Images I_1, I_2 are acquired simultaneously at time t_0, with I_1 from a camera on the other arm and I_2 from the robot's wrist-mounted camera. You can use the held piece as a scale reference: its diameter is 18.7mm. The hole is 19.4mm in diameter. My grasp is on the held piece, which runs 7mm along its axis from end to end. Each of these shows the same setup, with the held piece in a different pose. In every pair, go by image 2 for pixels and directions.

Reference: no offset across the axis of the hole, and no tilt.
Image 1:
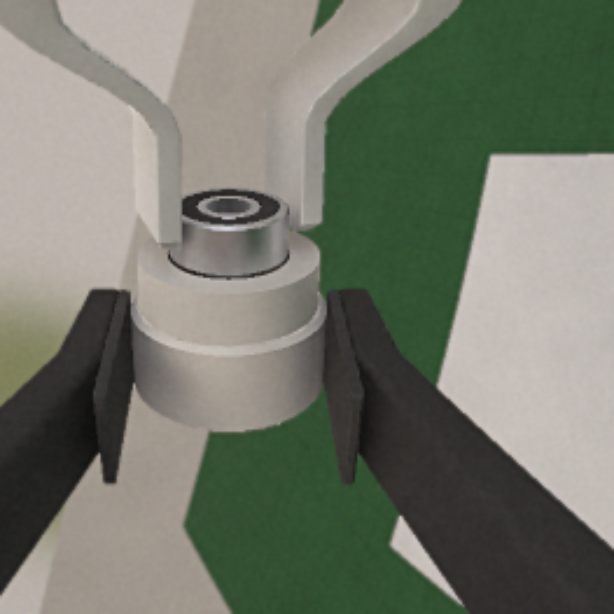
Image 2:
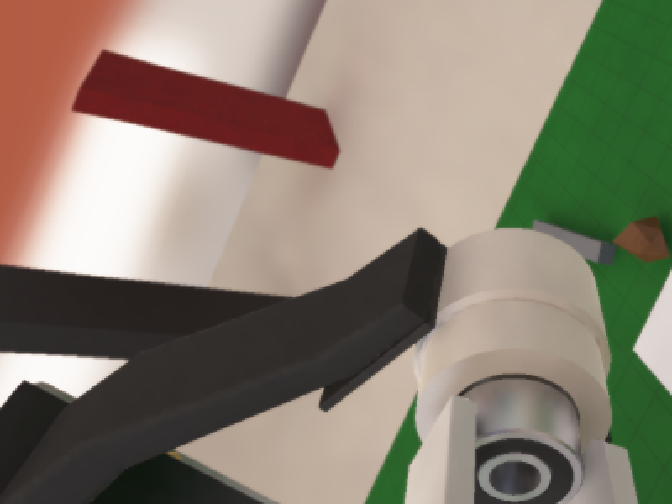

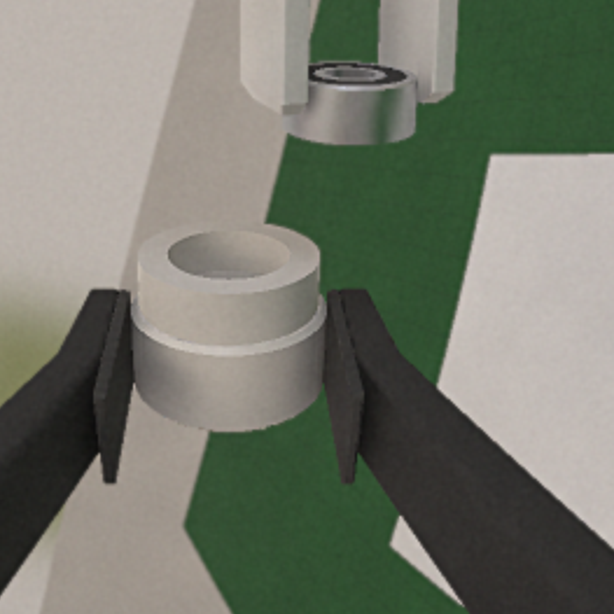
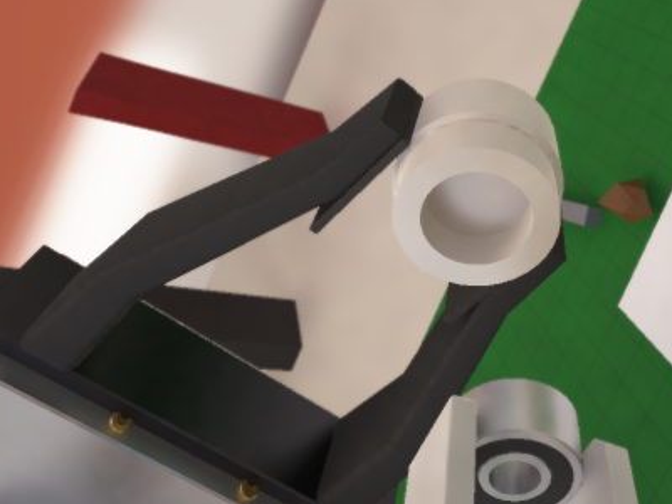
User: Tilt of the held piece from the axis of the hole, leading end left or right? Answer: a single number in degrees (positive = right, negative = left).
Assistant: 0.3
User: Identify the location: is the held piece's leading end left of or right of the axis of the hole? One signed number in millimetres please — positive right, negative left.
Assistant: 5.8
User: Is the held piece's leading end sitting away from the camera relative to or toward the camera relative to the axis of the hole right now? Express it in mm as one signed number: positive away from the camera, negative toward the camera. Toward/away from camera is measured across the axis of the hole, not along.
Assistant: 18.1
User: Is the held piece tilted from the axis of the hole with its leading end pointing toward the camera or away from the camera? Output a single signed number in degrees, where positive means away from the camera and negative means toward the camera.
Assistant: -0.7
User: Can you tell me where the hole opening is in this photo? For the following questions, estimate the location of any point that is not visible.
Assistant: x=476, y=220
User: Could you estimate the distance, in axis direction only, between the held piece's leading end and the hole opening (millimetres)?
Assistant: 23.1 mm

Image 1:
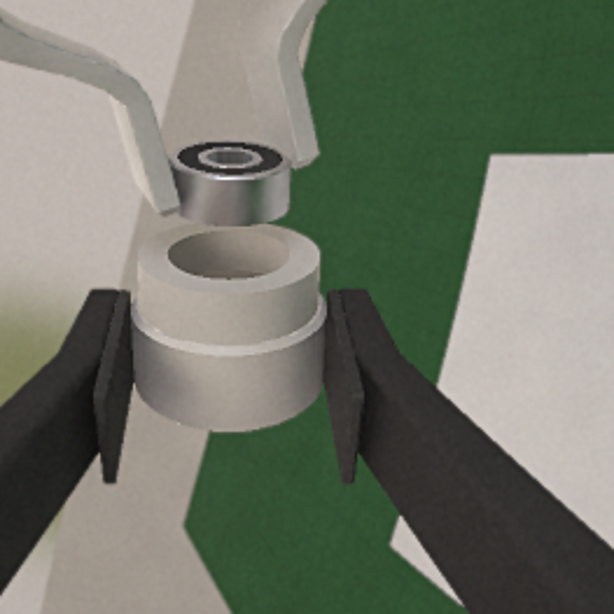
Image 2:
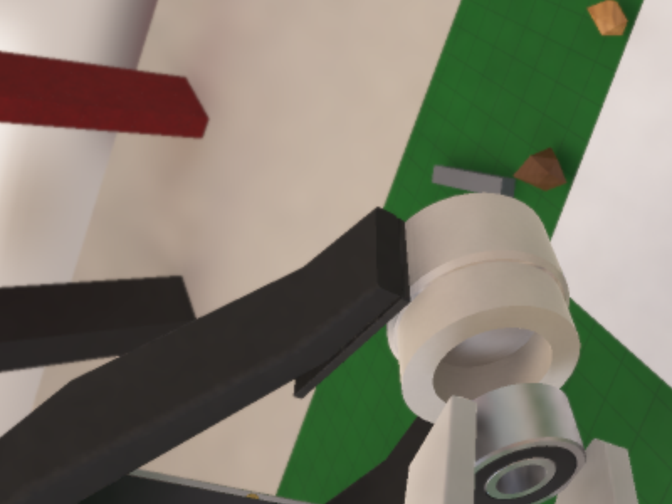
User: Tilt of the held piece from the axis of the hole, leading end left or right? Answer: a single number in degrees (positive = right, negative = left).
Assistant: 0.4
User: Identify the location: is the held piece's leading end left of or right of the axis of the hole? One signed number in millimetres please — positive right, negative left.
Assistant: 0.2
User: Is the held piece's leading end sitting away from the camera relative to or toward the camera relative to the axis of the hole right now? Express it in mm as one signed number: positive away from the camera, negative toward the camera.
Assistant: -0.2
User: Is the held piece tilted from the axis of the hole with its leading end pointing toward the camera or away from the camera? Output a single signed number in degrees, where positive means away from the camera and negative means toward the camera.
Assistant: -2.4
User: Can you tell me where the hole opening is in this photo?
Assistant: x=493, y=370
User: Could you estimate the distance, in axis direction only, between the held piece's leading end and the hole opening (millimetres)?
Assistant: 8.4 mm

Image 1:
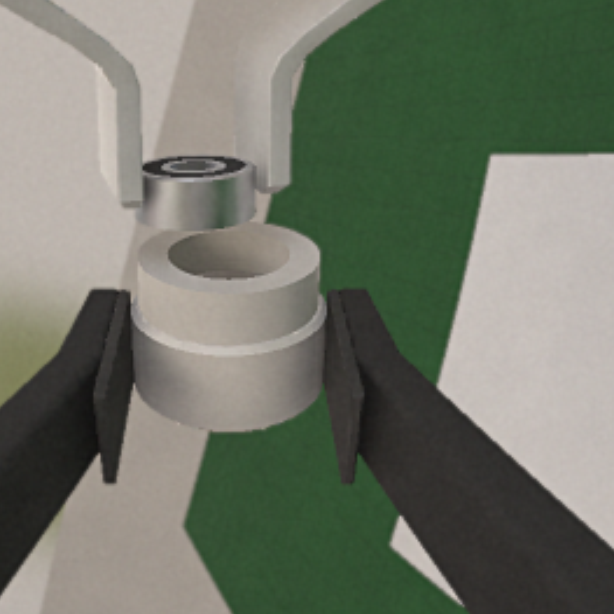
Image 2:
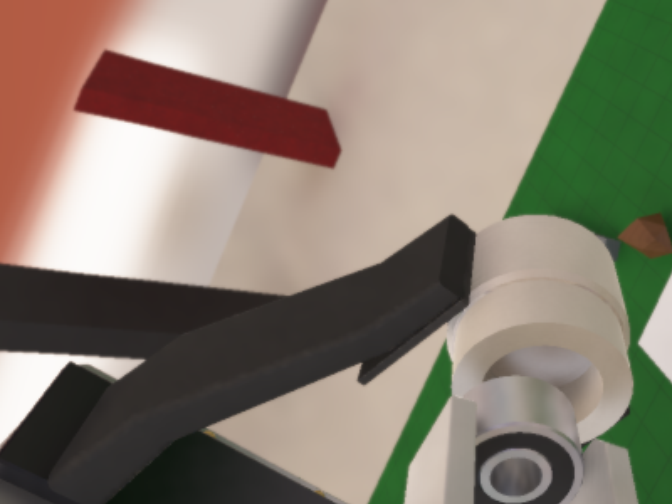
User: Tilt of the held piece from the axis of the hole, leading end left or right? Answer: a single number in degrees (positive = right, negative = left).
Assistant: -3.0
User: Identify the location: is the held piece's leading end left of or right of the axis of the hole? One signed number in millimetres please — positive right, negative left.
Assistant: -4.8
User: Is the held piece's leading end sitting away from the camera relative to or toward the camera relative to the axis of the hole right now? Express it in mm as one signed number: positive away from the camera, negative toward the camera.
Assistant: -2.5
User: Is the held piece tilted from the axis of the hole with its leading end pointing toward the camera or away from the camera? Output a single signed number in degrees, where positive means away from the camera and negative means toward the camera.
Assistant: 4.8
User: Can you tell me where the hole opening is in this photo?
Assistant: x=542, y=390
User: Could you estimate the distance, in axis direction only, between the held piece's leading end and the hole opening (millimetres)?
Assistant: 7.4 mm
